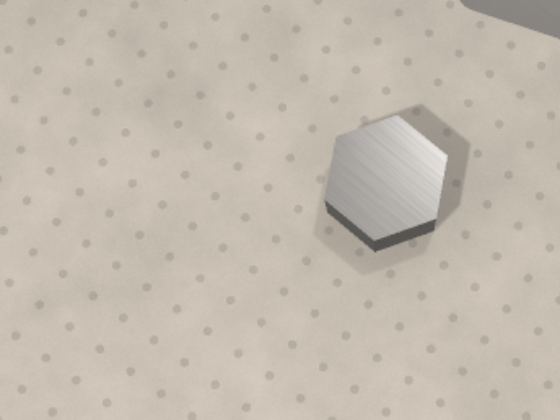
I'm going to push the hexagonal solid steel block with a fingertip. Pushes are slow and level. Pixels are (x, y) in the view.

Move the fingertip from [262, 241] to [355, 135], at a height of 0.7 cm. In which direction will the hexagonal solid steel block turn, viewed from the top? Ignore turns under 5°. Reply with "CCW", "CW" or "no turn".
CW
